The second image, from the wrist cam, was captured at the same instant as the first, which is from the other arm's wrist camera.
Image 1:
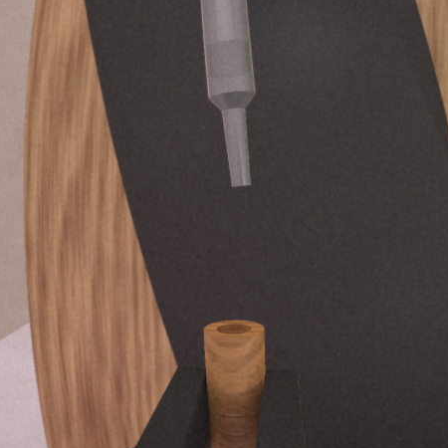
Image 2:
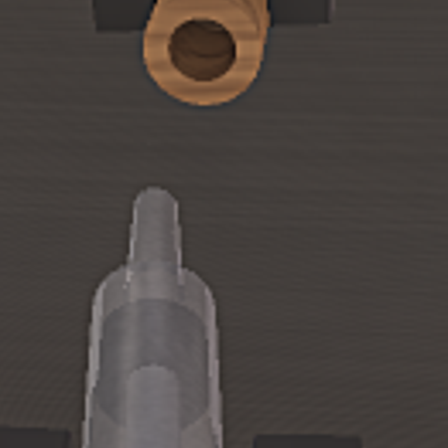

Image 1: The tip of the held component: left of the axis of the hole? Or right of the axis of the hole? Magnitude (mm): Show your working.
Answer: Tip at [241, 185], hole at [234, 328]
Gap along the axis ≈ 29.8 mm
Pushed straight in, it lands at [243, 323]
Its miss has a component of 10.1 px right
Scale that way ≈ 4.66 px/mm
Offset = 10.1 / 4.66 = 2.2 mm
Final answer: 2.2 mm right
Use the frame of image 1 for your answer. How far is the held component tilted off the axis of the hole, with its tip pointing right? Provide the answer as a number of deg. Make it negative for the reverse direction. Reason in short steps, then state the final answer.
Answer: Tip at [241, 185]
30 mm back along its center line: [227, 48]
If it were straight, that would be at [242, 45]
The difference has a component of 15.0 px left
At about 4.65 px/mm, that's 15.0 / 4.65 = 3.2 mm
Its tail end leans asin(3.2 / 30) = 6° that way, so its tip points right
Final answer: 6
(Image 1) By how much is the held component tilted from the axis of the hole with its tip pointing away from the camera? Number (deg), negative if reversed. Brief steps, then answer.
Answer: If it were straight, the held component would be seen about 89° from end-on
It's seen about 91° from end-on
Its tail end leans 91 - 89 = 2° away from the camera, so its tip points towards the camera
Final answer: -2
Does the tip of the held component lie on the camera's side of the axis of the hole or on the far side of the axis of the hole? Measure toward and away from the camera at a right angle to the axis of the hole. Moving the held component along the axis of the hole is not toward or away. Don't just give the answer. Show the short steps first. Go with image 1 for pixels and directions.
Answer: Image 1: tip at [241, 185], hole at [234, 328]
Image 2: tip at [155, 207], hole at [202, 50]
Let g be the gap along the axis, d the offset away from image 1's camera, and s the offset to the right in image 1
s ≈ 2.2 mm
In image 1 it looks 29.6 mm out along the axis: 0.95 g + 0.3 d = 29.6
In image 2 it looks 15.2 mm out along the axis: 0.37 g + 0.82 d + 0.43 s = 15.2
Solving: g = 29.9 mm, d = 3.9 mm
Final answer: Far side
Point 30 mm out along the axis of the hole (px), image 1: [231, 185]
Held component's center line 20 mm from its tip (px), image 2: [154, 318]
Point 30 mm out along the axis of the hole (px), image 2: [168, 167]
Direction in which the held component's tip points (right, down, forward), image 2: [-0.16, -0.27, 0.95]
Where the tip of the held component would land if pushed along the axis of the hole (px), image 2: [190, 86]
